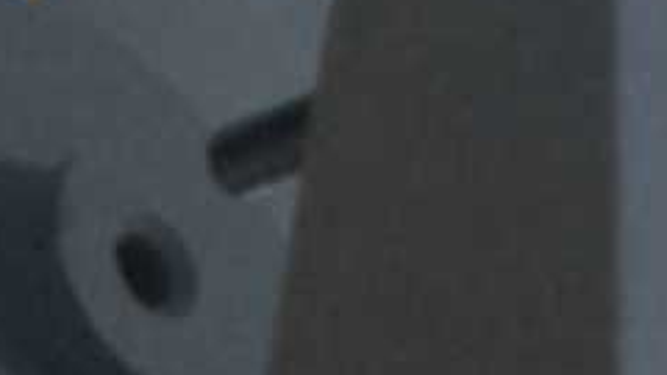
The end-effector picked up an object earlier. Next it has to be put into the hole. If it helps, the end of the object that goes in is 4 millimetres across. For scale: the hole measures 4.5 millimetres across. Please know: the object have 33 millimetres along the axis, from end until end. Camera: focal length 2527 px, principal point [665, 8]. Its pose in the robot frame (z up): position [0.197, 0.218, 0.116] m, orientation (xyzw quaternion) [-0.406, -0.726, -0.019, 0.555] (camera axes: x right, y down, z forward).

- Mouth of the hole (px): [156, 265]
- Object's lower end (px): [233, 162]
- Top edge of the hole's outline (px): [136, 227]
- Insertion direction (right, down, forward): [-0.82, 0.42, 0.38]
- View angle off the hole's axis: 55 deg
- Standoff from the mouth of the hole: 7.6 mm
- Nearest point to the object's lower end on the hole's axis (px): [267, 208]

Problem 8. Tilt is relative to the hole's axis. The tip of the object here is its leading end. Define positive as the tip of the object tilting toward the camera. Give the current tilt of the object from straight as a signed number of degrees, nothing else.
-10

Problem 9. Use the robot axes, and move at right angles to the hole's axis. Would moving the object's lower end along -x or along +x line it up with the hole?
+x

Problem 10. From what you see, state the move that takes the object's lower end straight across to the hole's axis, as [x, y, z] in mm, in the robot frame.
[0.7, 2.9, 0.0]

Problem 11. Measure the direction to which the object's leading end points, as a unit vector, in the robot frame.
[-0.20, 0.02, -0.98]

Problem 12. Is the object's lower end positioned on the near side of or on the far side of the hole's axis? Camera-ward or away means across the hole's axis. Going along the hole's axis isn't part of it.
Near side

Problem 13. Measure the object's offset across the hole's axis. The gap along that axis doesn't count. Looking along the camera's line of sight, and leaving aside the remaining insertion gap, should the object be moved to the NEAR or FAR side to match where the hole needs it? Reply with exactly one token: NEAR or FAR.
FAR
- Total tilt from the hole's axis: 11 deg
